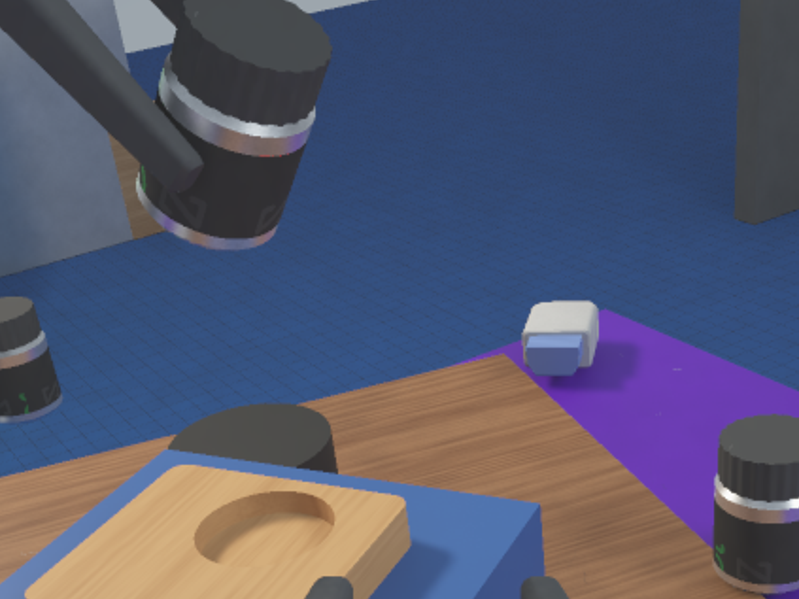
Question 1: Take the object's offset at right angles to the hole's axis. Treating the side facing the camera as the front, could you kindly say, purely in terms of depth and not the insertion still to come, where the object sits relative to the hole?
Behind it

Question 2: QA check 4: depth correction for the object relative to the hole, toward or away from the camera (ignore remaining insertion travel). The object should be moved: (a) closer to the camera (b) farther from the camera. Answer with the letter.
a

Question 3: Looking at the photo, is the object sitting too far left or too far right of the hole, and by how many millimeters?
Too far right, 1.8 mm

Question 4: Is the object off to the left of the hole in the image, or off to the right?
It's off to the right.

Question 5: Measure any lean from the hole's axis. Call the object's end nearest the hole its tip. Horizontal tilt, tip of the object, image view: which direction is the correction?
Right

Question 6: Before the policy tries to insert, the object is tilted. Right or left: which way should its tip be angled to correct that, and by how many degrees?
Right, 22 degrees

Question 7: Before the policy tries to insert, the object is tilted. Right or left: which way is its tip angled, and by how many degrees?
Left, 22 degrees

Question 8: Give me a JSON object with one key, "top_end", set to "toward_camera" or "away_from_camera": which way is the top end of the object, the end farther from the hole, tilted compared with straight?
{"top_end": "toward_camera"}

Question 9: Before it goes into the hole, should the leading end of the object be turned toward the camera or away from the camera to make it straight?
toward
